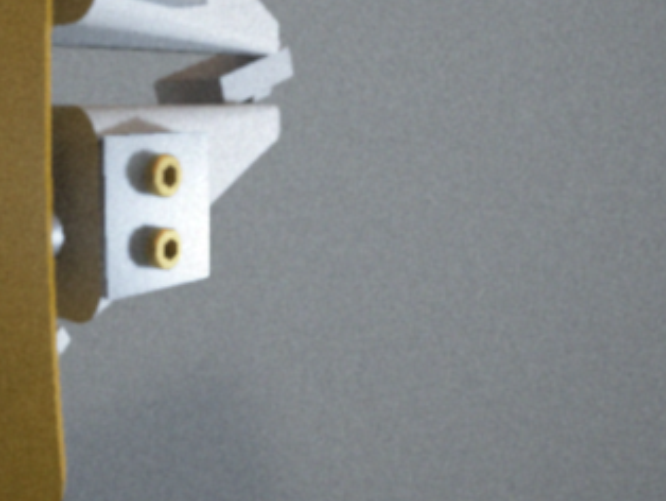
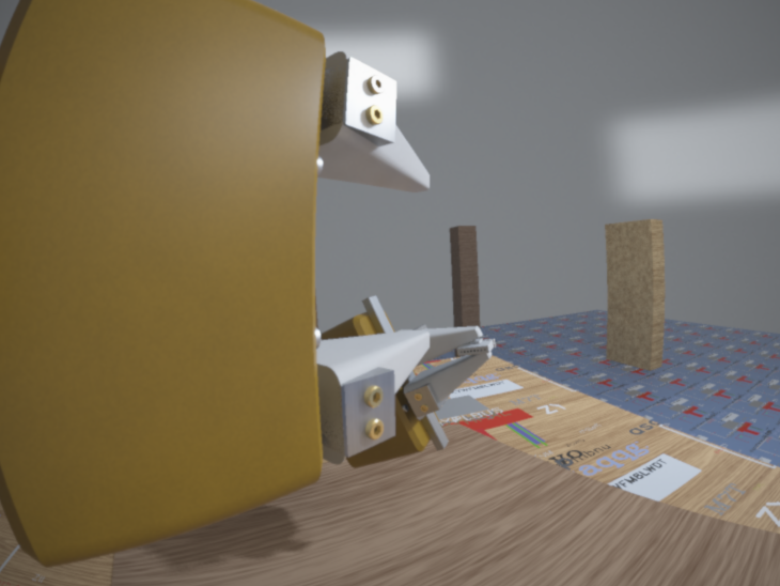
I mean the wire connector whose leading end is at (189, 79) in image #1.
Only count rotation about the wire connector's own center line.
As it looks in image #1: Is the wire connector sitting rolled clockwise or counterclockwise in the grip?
Counterclockwise
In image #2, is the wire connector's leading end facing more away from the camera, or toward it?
Toward
